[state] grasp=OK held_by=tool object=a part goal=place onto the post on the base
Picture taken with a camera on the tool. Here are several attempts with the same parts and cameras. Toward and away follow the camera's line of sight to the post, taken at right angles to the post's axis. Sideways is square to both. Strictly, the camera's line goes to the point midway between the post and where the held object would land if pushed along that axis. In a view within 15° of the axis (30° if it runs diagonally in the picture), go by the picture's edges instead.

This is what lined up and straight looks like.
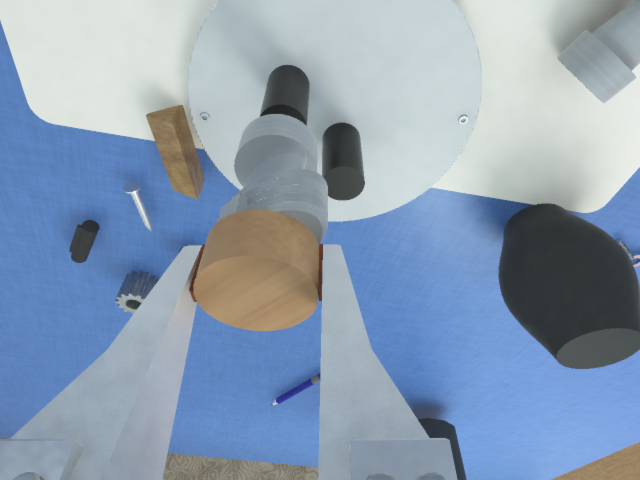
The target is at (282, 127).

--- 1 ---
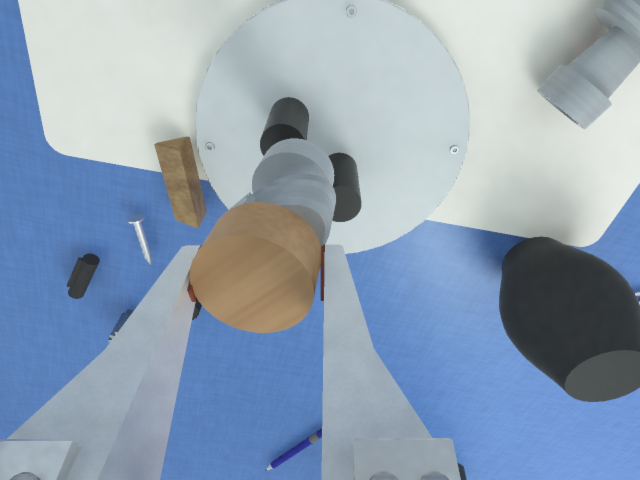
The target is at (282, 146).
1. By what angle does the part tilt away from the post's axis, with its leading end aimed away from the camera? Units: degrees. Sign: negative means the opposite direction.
0.4
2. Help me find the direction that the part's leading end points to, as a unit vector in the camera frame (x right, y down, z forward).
[0.11, -0.54, 0.83]

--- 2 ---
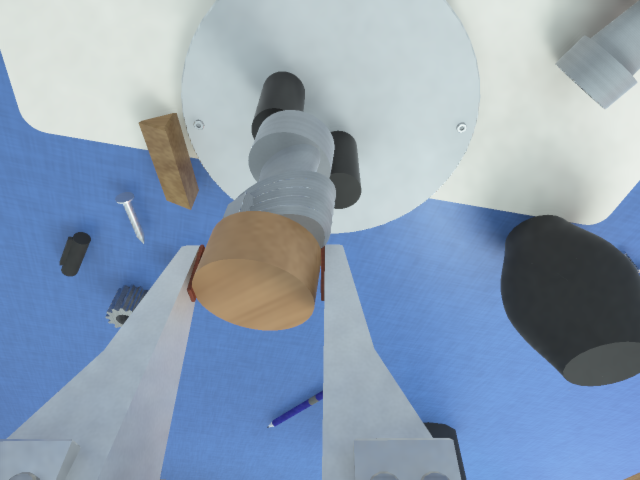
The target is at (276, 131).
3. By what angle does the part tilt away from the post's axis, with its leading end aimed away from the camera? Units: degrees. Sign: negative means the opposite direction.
-6.2
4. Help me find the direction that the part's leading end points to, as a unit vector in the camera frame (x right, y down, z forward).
[0.11, -0.73, 0.68]

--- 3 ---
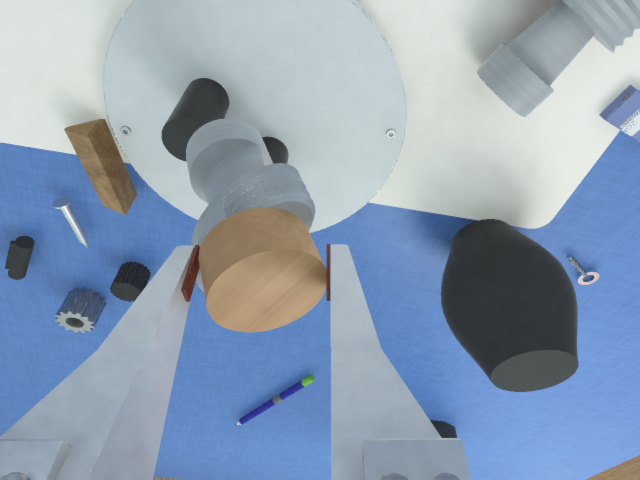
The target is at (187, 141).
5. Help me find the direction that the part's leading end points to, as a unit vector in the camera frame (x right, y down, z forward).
[-0.33, -0.66, 0.68]

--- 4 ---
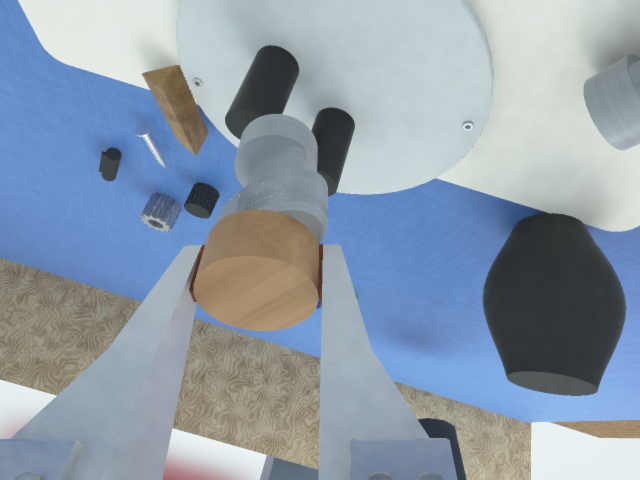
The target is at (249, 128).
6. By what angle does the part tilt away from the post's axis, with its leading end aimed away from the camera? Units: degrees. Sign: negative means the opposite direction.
20.4
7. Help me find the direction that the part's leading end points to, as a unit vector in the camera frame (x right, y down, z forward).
[0.00, -0.70, 0.71]
